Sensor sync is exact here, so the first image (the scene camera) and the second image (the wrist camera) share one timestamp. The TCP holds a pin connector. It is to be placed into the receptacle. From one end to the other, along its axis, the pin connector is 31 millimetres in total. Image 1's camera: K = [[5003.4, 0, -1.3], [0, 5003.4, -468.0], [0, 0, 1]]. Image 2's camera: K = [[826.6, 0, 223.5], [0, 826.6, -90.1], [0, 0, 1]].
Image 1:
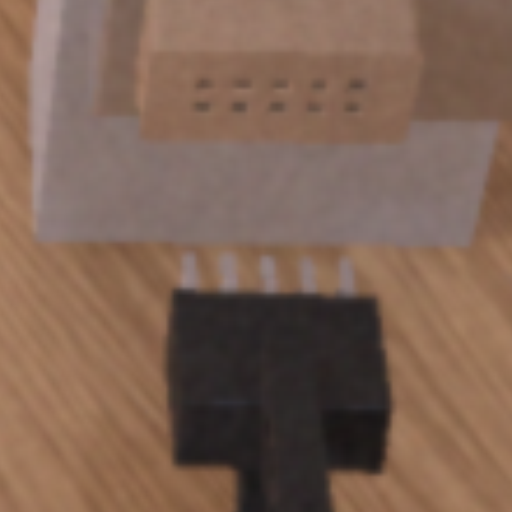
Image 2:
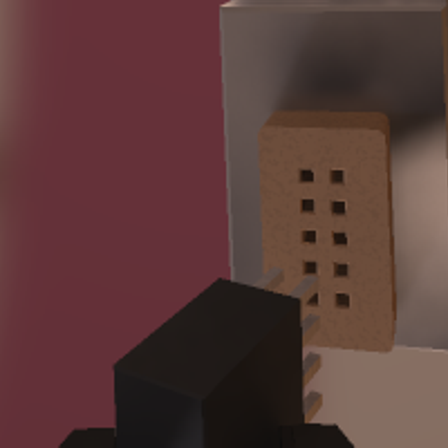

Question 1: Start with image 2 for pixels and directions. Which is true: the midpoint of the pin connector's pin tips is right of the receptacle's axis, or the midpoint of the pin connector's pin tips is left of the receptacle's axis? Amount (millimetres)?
1 mm right

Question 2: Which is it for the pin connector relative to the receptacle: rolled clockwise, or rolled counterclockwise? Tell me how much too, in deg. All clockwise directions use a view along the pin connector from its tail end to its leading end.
1 degree clockwise

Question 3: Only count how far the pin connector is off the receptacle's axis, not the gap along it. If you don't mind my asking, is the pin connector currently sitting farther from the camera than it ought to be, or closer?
farther

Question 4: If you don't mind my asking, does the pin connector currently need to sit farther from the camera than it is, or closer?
closer

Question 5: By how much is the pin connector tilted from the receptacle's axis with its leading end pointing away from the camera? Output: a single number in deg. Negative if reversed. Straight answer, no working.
-6

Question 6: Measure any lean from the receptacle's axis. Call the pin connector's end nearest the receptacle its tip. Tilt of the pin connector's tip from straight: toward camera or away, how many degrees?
Toward, 6°

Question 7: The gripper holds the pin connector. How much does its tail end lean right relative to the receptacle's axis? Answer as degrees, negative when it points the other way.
-16
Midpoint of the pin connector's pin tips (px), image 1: (264, 275)
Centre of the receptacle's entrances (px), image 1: (280, 98)
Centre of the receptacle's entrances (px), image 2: (324, 238)
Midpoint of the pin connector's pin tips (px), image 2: (298, 354)
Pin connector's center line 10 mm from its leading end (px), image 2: (261, 395)
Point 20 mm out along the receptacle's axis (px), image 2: (306, 295)
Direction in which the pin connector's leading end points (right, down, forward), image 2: [0.51, -0.04, 0.86]
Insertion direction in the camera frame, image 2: [0.24, -0.02, 0.97]
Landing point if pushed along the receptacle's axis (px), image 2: (325, 261)
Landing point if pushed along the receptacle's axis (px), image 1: (251, 97)

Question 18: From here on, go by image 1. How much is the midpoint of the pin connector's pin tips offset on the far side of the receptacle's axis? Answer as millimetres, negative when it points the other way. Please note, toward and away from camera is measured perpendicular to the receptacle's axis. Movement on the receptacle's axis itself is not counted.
-1
